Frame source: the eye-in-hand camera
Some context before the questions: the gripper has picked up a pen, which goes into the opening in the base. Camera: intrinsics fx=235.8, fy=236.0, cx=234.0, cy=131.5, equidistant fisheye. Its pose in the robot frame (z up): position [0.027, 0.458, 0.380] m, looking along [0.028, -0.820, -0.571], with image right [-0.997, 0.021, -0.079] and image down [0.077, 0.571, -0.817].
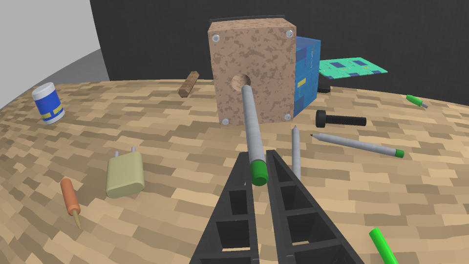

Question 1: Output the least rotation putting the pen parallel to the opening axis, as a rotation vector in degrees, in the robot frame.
[0, 0, 0]
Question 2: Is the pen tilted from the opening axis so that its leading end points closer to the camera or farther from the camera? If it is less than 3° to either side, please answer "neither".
neither
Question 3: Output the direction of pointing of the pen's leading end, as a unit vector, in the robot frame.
[0.00, -1.00, 0.00]
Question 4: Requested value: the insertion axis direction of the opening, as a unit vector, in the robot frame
[0.00, -1.00, 0.00]
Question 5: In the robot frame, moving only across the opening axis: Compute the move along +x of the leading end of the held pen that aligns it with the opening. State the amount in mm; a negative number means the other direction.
3.3
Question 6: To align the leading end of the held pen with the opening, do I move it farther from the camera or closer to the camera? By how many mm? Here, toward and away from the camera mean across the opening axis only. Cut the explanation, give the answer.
Farther, 0.2 mm
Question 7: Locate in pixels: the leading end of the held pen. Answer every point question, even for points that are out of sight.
[245, 84]
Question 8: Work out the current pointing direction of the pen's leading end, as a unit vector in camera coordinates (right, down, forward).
[-0.02, -0.57, 0.82]
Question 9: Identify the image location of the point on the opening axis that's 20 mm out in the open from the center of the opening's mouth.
[242, 93]
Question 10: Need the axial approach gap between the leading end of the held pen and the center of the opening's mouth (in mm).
5.6 mm
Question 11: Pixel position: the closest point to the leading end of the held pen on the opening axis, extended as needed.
[241, 85]
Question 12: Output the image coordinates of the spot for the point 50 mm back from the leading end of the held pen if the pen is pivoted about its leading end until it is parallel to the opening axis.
[251, 119]
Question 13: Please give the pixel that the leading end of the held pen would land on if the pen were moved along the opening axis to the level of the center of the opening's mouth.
[245, 81]
